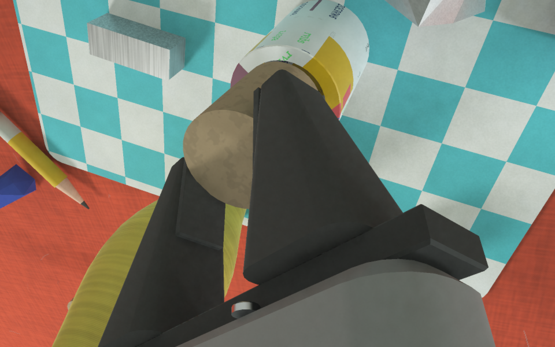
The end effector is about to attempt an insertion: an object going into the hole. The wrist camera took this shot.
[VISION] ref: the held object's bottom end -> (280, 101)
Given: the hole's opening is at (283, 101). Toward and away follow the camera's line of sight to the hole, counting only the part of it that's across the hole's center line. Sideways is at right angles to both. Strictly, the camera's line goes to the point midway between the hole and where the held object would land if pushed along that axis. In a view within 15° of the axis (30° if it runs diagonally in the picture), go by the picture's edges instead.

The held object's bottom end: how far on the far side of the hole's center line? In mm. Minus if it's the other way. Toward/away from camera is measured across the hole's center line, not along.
-5

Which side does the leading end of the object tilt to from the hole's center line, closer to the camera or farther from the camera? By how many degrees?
0°

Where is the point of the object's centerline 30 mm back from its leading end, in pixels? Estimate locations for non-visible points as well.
(243, 151)

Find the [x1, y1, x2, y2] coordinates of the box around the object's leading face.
[241, 61, 320, 138]

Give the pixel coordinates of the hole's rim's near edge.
(306, 70)

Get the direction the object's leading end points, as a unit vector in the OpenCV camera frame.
[0.33, -0.55, 0.76]

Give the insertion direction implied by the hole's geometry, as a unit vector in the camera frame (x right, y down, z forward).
[0.33, -0.56, 0.76]

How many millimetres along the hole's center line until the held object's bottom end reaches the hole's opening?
9 mm

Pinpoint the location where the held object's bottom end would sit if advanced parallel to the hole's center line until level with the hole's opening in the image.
(289, 90)
